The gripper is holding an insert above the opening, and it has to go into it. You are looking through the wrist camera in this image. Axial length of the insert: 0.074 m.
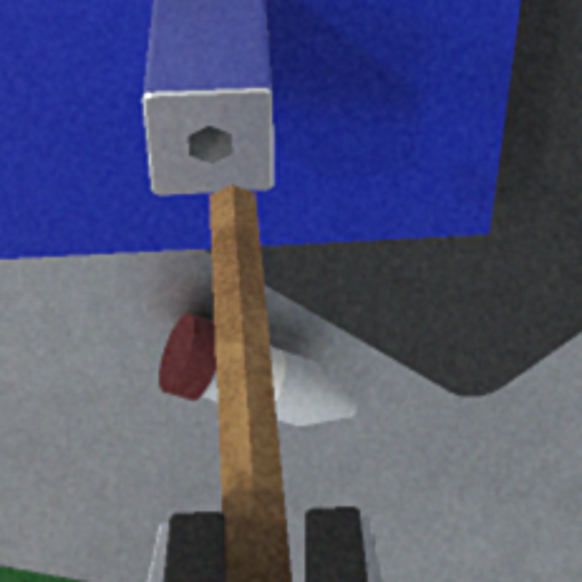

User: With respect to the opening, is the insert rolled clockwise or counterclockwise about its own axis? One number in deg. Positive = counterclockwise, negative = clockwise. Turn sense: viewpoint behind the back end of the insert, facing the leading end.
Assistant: -1

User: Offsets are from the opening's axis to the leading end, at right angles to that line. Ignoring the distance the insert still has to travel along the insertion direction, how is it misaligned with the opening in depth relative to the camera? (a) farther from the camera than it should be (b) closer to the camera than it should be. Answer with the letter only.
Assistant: b

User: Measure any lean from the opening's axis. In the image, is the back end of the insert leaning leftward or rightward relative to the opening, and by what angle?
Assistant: Rightward, 2°
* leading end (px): [232, 204]
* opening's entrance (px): [210, 144]
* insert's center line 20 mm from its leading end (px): [240, 322]
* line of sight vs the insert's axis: 43°
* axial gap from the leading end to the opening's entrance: 16.4 mm
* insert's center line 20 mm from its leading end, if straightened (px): [234, 323]
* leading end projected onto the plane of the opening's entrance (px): [231, 126]
